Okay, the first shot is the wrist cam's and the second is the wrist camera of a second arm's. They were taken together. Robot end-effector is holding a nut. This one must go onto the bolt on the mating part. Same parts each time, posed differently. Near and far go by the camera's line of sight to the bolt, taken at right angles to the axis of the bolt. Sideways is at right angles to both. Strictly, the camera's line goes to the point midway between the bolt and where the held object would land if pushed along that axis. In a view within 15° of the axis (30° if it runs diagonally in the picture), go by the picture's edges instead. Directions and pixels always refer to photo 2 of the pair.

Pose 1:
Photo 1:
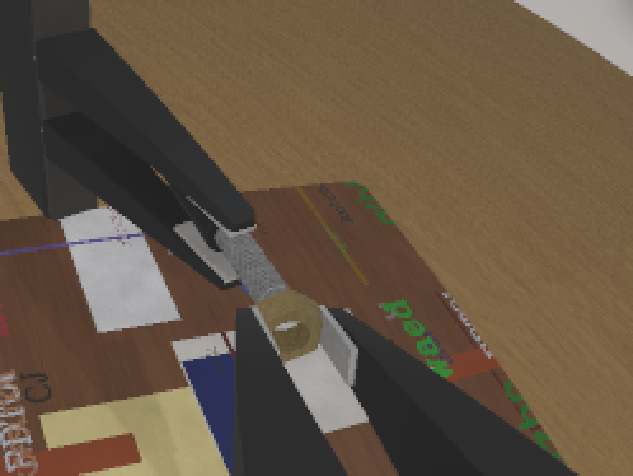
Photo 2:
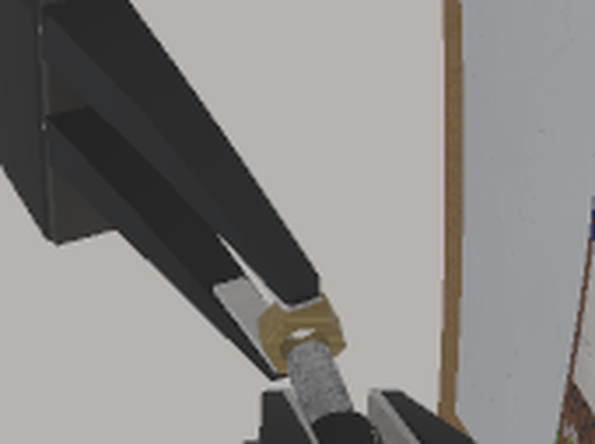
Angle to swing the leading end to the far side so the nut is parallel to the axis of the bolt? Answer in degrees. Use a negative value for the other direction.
-16
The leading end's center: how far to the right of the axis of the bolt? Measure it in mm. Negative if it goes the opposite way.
0.0

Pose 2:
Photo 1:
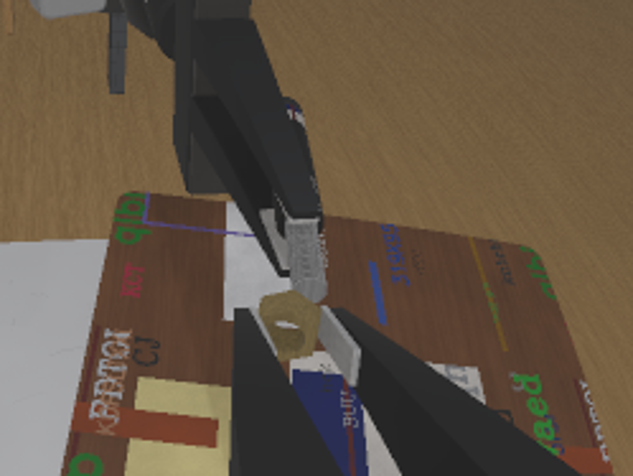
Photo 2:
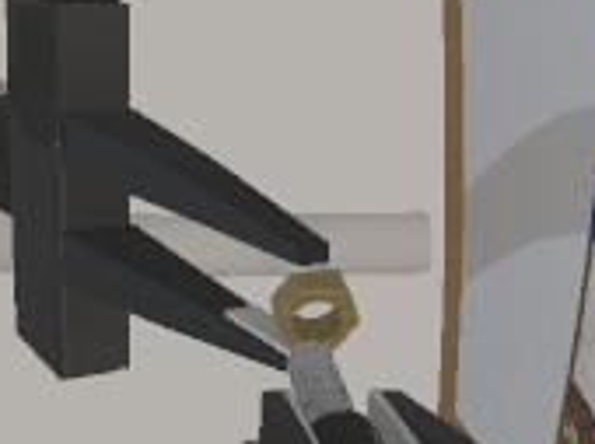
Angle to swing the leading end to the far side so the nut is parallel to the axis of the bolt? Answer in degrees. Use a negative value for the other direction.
-10
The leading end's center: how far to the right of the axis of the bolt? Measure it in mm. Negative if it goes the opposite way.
4.5
